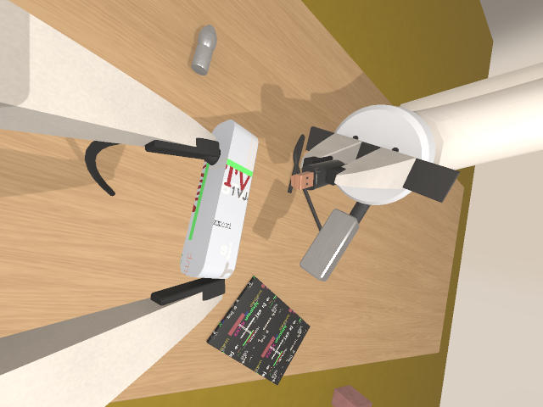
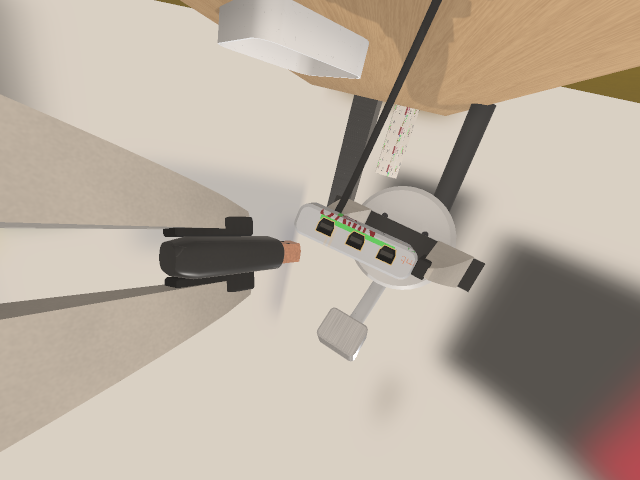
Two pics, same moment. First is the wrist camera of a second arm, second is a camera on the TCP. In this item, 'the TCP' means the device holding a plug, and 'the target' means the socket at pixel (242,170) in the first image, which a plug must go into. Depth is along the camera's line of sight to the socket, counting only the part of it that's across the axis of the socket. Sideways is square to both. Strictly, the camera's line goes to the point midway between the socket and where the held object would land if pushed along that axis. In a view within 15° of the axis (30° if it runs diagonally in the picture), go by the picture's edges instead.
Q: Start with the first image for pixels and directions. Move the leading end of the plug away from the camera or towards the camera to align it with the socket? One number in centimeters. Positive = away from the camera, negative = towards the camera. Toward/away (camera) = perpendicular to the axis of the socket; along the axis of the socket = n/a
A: +0.6

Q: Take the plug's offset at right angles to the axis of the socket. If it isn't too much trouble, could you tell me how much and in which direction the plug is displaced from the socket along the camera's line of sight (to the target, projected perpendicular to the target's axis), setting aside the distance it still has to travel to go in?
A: 6 mm toward the camera

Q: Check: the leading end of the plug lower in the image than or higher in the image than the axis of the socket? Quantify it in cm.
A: higher, 0.9 cm

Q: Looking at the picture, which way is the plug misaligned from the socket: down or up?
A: Up

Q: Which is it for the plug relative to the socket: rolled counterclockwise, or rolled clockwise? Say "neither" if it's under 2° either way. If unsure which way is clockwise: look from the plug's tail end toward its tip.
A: counterclockwise

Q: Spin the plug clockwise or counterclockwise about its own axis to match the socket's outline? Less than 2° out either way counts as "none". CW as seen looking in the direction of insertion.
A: clockwise

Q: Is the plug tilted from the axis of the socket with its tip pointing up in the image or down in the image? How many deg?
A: down, 29°
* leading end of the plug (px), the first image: (295, 181)
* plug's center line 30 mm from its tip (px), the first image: (324, 173)
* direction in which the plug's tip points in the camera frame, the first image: [-0.70, 0.24, -0.68]
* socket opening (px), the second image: (325, 226)
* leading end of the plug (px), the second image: (294, 250)
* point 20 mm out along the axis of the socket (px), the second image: (318, 232)
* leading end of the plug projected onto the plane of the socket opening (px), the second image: (310, 238)
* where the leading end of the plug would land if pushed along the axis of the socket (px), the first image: (256, 158)
